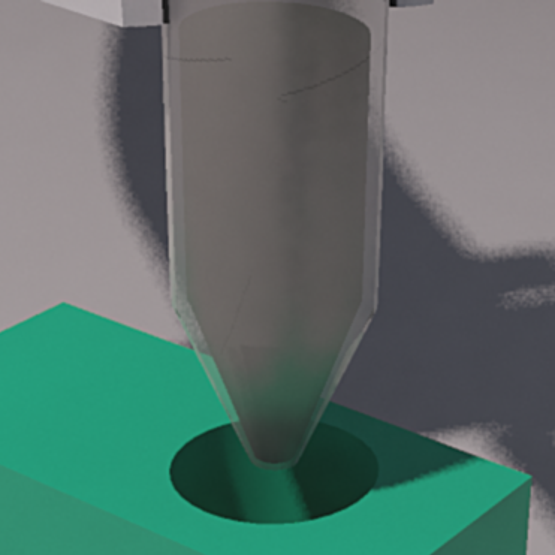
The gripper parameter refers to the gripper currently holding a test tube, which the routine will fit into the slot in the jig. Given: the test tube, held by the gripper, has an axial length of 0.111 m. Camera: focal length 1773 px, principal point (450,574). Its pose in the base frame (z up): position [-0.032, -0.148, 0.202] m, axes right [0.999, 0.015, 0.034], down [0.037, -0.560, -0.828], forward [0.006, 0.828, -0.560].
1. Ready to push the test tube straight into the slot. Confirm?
Yes. It's lined up and straight, so push it straight in.
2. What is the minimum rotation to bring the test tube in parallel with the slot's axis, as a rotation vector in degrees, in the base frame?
[0, -1, 0]
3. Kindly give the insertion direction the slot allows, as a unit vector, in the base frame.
[0.00, 0.00, -1.00]
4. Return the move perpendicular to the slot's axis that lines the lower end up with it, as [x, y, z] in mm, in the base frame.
[0.0, -0.5, 0.0]
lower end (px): (274,457)
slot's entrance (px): (274,468)
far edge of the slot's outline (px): (273,417)
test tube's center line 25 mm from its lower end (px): (274,299)
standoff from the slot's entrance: 1.5 mm
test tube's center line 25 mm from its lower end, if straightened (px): (270,298)
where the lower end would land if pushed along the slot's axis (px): (274,466)
